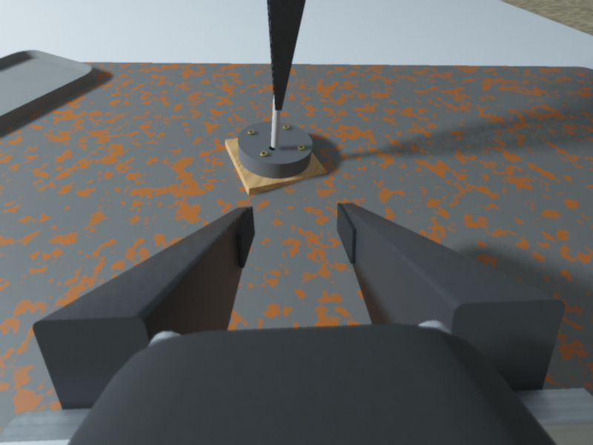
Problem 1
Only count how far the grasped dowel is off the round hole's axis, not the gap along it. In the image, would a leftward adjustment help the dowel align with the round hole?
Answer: Yes
